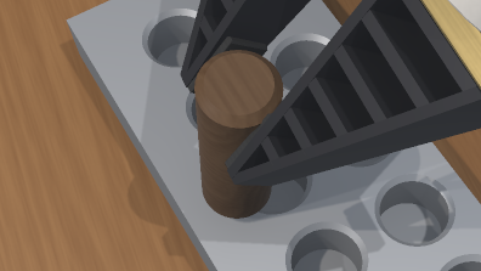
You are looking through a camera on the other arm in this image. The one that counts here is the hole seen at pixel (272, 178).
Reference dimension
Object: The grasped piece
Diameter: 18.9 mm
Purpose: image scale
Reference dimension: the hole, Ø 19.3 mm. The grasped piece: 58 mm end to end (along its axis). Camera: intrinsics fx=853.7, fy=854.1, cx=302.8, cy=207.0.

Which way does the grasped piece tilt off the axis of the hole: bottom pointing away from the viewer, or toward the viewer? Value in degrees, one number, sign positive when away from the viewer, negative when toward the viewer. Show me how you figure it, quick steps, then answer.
If it were straight, the grasped piece would be seen about 28° from end-on
It's seen about 22° from end-on
Its back end leans 28 - 22 = 6° toward the viewer, so its bottom points away from the viewer
So: 6

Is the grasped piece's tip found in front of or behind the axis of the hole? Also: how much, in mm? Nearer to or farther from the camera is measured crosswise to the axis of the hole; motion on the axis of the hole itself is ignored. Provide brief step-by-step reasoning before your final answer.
Bottom at [236, 188], hole at [272, 178]
Gap along the axis ≈ 3.4 mm
Pushed straight in, it lands at [237, 194]
Its miss has a component of 11.9 px toward the viewer
Scale that way ≈ 3.18 px/mm
Offset = 11.9 / 3.18 = 3.7 mm
So: In front, 3.7 mm

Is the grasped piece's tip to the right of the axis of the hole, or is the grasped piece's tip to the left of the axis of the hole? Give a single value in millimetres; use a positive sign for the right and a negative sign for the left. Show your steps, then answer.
Bottom at [236, 188], hole at [272, 178]
Gap along the axis ≈ 3.4 mm
Pushed straight in, it lands at [237, 194]
Its miss has a component of 36.8 px to the left
Scale that way ≈ 3.59 px/mm
Offset = 36.8 / 3.59 = 10.3 mm
So: -10.3

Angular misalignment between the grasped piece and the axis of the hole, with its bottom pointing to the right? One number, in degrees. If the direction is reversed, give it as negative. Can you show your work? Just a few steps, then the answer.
Bottom at [236, 188]
50 mm back along its center line: [238, 101]
If it were straight, that would be at [220, 85]
The difference has a component of 16.2 px to the right
At about 4.54 px/mm, that's 16.2 / 4.54 = 3.6 mm
Its back end leans asin(3.6 / 50) = 4° that way, so its bottom points to the left
So: -4

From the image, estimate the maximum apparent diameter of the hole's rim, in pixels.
68 px

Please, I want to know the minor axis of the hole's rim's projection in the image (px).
60 px

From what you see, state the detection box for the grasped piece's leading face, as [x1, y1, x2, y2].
[209, 164, 263, 214]

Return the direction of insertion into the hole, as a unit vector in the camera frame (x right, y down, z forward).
[0.00, 0.44, 0.90]

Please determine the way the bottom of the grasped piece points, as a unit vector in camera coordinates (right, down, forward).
[-0.08, 0.36, 0.93]
